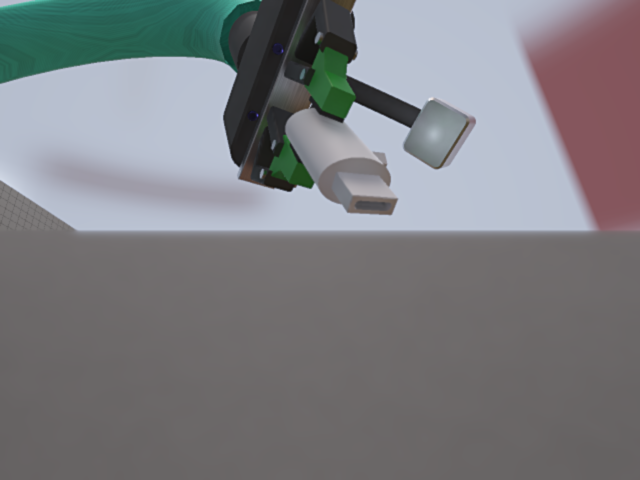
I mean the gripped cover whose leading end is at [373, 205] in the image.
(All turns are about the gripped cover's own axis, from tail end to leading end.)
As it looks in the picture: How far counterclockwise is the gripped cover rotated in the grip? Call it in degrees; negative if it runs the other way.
11
